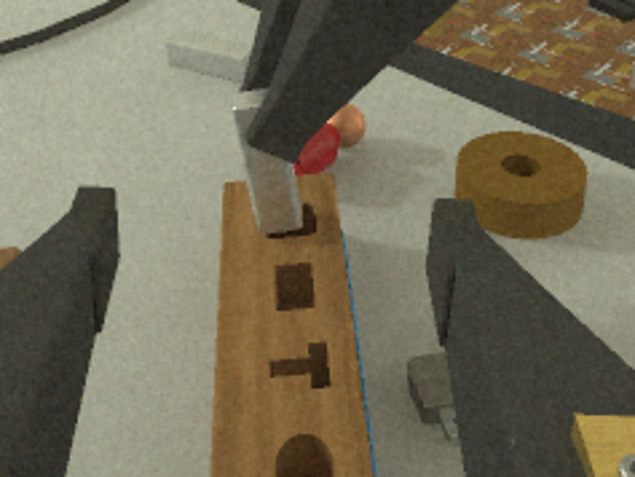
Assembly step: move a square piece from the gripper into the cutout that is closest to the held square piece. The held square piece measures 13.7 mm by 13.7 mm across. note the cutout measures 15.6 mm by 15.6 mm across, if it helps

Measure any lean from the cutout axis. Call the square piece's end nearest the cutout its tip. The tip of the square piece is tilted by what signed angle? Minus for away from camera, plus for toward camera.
+10°
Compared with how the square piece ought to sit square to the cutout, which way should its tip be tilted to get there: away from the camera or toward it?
Away from the camera
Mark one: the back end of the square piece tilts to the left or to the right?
left
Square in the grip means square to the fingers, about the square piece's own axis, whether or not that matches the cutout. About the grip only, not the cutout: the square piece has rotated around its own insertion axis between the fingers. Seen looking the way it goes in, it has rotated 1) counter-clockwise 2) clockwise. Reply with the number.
2
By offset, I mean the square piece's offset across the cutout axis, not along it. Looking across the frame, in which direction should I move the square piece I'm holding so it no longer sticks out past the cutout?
To the right.
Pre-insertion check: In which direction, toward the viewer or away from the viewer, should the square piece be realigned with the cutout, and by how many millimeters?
Away from the viewer, 2.3 mm
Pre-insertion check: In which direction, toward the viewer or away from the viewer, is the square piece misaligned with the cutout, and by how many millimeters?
Toward the viewer, 2.3 mm
